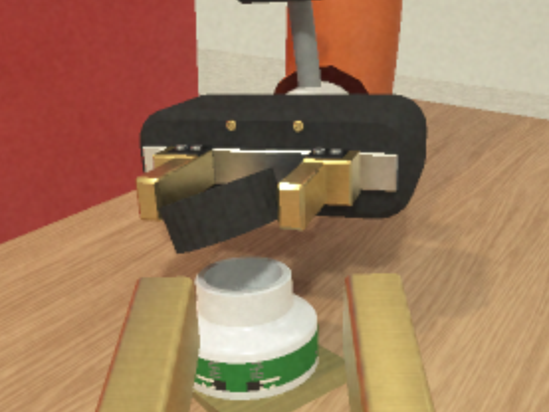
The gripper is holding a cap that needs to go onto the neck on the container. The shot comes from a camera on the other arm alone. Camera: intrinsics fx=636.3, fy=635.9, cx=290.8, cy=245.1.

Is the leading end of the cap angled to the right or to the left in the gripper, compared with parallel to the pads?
right
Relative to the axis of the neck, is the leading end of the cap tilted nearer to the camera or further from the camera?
nearer
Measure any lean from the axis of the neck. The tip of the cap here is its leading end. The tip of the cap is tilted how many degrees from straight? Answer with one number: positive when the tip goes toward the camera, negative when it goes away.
+14.7°
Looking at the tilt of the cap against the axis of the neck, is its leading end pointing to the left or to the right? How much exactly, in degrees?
right, 16.2 degrees
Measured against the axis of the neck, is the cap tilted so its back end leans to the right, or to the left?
left
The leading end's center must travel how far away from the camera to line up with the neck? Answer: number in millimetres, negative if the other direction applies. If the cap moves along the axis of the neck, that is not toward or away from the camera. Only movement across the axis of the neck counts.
6
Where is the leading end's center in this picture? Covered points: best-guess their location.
(232, 232)
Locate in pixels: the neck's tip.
(243, 273)
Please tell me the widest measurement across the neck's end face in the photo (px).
92 px
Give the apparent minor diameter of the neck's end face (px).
37 px
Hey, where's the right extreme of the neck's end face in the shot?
(289, 270)
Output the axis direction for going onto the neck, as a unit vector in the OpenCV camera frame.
[0.04, 0.93, 0.36]
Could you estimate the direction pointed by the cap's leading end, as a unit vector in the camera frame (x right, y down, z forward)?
[0.34, 0.93, 0.13]
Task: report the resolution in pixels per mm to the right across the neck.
2.3
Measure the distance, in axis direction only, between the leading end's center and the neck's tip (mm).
22 mm
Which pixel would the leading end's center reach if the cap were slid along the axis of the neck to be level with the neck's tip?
(236, 280)
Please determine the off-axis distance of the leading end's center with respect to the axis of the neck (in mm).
7 mm
